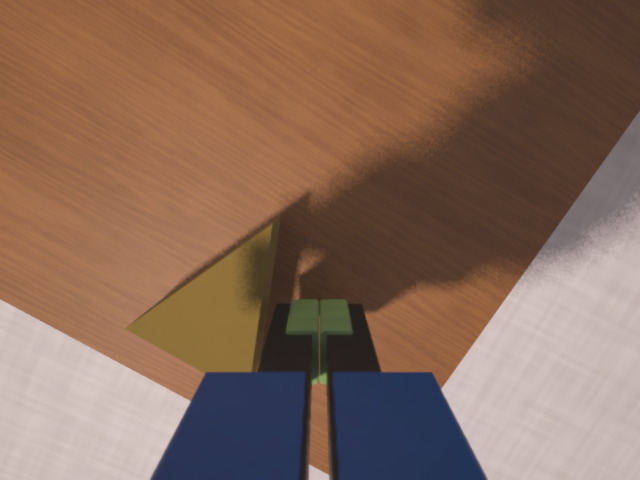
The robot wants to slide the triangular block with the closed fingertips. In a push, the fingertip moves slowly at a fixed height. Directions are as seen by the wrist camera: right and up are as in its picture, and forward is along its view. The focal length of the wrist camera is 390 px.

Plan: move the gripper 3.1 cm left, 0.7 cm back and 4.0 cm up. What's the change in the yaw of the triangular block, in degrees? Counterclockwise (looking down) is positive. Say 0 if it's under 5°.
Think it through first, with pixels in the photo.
The push goes from [319, 322] to [231, 214].
In the photo, it goes mostly up.
The center of mass is at [225, 304].
The push's line passes right of the center of mass.
Pushing up, right of the center of mass, turns it counterclockwise.
Answer: 39

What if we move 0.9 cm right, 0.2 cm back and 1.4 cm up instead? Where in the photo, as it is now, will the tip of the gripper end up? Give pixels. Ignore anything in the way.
[345, 285]

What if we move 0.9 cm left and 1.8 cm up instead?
[294, 275]

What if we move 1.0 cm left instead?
[293, 322]
